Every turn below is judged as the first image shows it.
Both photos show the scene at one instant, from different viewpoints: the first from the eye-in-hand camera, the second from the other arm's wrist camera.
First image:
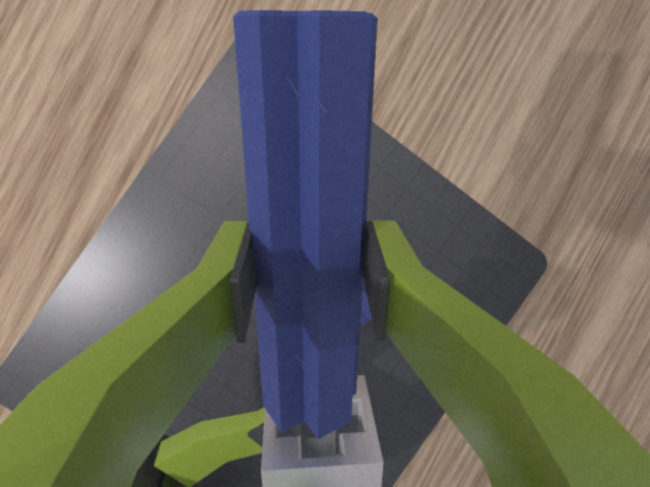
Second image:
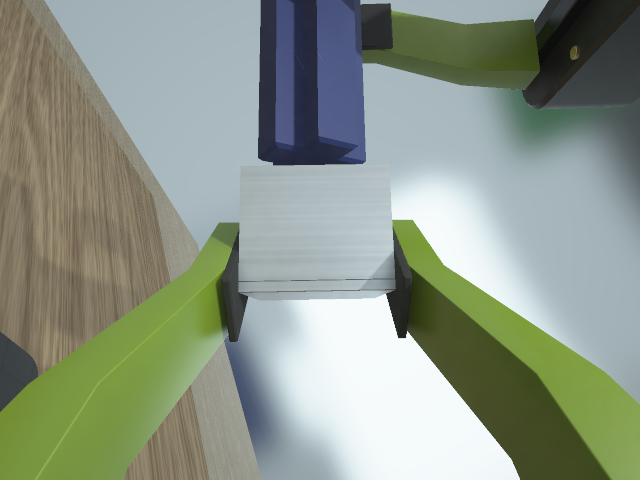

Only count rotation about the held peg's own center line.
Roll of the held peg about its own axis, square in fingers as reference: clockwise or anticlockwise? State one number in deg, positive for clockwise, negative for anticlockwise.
-32
